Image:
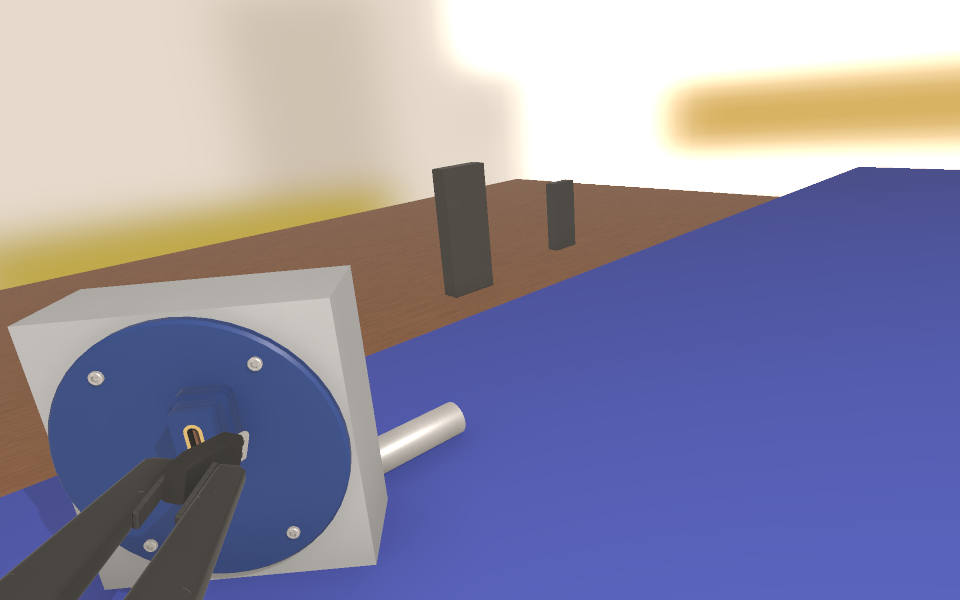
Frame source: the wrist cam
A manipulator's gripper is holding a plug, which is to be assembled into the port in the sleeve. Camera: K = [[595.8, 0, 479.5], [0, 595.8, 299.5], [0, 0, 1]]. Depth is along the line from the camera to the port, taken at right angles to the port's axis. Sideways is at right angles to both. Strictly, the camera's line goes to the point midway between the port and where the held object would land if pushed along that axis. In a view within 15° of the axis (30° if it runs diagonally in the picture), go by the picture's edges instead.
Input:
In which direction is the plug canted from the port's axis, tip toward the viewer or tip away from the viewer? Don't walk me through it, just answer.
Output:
Away

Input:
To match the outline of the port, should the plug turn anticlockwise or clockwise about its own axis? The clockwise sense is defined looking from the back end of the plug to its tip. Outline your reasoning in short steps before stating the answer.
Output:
Across its tip, its midline runs from (242, 459) to (245, 430)
Matched to the port, that would run from (245, 459) to (242, 430)
So it's rolled about 13° clockwise
Answer: Anticlockwise

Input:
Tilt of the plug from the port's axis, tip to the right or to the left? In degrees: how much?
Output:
Right, 16°

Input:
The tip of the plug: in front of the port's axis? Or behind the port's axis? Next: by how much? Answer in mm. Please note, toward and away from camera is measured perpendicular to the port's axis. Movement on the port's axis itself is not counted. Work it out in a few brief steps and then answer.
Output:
Tip at (244, 445), port at (195, 441)
Gap along the axis ≈ 5.9 mm
Pushed straight in, it lands at (251, 433)
Its miss has a component of 34.4 px toward the viewer
Scale that way ≈ 2.99 px/mm
Offset = 34.4 / 2.99 = 11.5 mm
Answer: In front, 11.5 mm

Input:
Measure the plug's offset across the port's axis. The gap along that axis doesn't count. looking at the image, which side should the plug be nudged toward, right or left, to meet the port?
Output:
left

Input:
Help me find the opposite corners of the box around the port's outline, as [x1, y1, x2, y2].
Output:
[187, 428, 203, 455]

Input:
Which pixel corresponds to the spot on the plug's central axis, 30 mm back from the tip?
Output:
(178, 482)

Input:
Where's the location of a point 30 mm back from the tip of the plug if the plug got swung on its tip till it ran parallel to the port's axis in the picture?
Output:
(200, 517)
